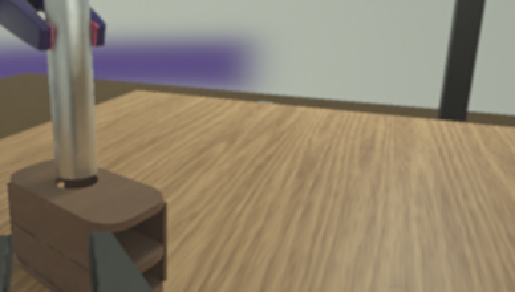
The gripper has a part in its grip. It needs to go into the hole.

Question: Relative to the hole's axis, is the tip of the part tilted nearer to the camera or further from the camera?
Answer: nearer

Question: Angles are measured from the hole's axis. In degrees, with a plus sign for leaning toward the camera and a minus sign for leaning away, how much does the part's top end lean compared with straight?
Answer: -3°

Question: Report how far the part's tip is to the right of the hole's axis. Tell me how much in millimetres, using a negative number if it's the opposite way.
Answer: 0

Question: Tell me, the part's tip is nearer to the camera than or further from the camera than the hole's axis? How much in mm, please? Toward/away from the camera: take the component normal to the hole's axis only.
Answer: 0 mm
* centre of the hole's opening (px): (76, 180)
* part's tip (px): (76, 174)
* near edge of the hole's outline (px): (77, 189)
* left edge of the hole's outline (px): (54, 181)
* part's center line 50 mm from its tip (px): (71, 87)
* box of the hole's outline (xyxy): [54, 171, 98, 189]
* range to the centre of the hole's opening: 24.5 cm
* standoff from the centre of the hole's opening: 3 mm
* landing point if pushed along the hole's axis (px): (77, 180)
